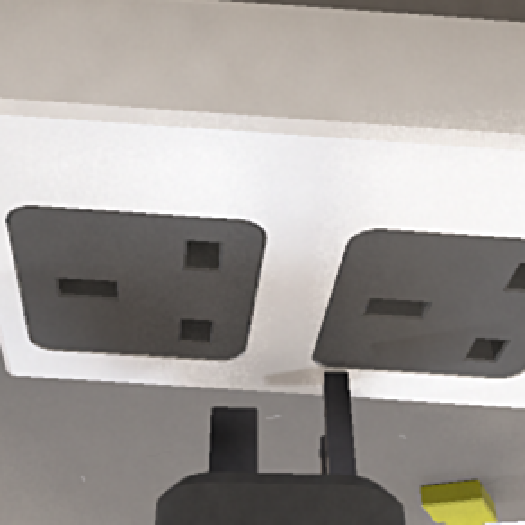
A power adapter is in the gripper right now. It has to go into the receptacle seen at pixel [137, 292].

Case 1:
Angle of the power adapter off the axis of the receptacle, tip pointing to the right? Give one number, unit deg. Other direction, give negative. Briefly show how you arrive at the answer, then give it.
Tip at (277, 411)
10 mm back along its center line: (278, 468)
If it were straight, that would be at (278, 470)
The difference has a component of 0.5 px to the left
At about 6.04 px/mm, that's 0.5 / 6.04 = 0.1 mm
Its tail end leans asin(0.1 / 10) = 1° that way, so its tip points to the right
Answer: 1
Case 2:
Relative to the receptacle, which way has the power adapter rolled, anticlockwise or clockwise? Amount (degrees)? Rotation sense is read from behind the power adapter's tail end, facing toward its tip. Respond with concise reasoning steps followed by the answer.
Across its tip, its midline runs from (211, 410) to (344, 412)
Matched to the receptacle, that would run from (212, 406) to (343, 416)
So it's rolled about 7° anticlockwise
Answer: anticlockwise, 7 deg
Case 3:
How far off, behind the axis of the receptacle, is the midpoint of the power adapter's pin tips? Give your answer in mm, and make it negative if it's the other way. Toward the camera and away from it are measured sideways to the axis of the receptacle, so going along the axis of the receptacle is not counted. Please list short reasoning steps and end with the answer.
Tip at (277, 411), receptacle at (137, 292)
Gap along the axis ≈ 4.2 mm
Pushed straight in, it lands at (277, 388)
Its miss has a component of 89.4 px away from the viewer
Scale that way ≈ 2.93 px/mm
Offset = 89.4 / 2.93 = 30.5 mm
Answer: 30.5
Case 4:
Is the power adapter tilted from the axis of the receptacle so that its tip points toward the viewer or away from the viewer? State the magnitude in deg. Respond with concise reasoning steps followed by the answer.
Tip at (277, 411)
10 mm back along its center line: (278, 468)
If it were straight, that would be at (278, 470)
The difference has a component of 1.6 px toward the viewer
At about 2.32 px/mm, that's 1.6 / 2.32 = 0.7 mm
Its tail end leans asin(0.7 / 10) = 4° that way, so its tip points away from the viewer
Answer: away, 4 deg
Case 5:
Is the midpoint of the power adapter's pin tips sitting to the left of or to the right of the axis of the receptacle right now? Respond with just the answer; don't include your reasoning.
right
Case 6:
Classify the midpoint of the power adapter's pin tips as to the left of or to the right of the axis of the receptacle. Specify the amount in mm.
right, 23.6 mm
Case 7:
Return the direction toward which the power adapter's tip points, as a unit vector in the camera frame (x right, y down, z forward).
[0.04, -0.67, 0.74]
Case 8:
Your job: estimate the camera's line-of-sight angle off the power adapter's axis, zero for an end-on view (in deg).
62 deg
